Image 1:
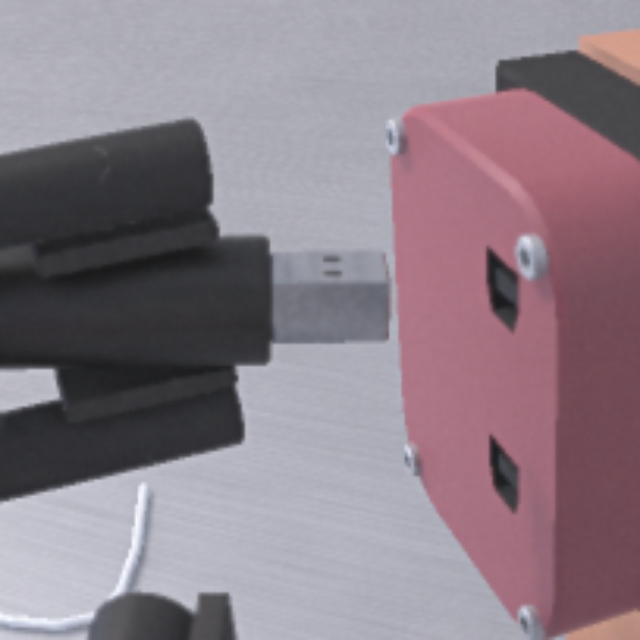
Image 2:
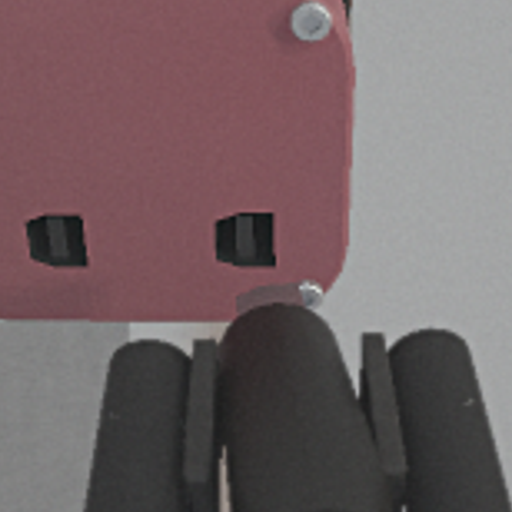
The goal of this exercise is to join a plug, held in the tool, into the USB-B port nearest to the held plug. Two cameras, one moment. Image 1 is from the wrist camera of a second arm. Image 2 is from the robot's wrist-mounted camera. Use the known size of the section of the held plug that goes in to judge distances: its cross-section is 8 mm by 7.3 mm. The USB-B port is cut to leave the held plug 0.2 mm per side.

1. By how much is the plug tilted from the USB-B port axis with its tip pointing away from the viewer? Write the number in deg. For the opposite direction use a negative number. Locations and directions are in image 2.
16

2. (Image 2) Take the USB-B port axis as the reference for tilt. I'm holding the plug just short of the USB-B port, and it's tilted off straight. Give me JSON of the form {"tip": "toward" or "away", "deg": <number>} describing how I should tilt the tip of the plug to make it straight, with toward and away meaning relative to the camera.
{"tip": "toward", "deg": 16}

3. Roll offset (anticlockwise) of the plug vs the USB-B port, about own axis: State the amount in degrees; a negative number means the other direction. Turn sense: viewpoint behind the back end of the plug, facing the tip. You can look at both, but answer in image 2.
2

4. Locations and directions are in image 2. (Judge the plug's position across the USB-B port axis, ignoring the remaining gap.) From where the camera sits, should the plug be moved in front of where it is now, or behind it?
in front

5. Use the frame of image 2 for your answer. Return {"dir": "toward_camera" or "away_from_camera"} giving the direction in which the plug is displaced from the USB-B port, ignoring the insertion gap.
{"dir": "away_from_camera"}

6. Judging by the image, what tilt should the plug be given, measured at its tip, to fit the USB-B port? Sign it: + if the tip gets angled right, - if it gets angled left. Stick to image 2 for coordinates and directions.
4°

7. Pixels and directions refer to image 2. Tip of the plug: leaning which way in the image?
Left
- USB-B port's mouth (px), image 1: (502, 291)
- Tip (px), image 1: (386, 298)
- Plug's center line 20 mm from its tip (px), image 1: (193, 301)
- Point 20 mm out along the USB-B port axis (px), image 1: (327, 330)
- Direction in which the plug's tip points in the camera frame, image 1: [0.98, -0.02, 0.19]
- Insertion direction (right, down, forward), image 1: [0.90, -0.21, 0.38]
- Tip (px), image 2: (268, 315)
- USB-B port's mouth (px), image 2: (244, 240)
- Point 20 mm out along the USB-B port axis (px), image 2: (242, 342)
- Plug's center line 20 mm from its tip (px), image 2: (285, 395)
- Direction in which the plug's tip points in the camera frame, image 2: [-0.16, -0.23, 0.96]
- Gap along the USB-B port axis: 13.7 mm
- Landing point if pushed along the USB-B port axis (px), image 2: (267, 249)
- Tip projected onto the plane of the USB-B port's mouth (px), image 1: (506, 272)

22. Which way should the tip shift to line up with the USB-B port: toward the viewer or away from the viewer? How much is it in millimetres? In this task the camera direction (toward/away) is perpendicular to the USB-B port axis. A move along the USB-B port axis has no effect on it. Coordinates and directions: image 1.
2.5 mm away

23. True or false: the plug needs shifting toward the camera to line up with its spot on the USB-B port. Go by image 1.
False
